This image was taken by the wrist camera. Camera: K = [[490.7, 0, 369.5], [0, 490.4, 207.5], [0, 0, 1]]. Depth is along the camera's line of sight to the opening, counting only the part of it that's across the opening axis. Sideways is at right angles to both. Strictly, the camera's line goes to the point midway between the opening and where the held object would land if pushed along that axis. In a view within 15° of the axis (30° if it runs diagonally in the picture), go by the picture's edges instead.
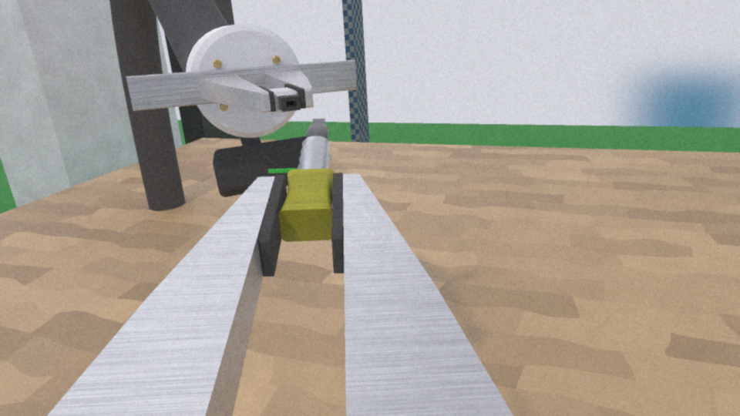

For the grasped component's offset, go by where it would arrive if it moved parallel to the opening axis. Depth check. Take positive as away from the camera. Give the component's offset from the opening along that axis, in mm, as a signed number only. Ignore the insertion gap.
-2.1
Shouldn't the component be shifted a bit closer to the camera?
No
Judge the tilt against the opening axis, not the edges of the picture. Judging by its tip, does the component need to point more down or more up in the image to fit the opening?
down
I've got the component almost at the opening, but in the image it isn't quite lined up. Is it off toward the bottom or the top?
bottom
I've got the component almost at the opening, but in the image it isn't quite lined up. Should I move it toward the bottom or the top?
top
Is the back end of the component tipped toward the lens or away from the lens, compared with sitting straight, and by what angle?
Toward the lens, 13°
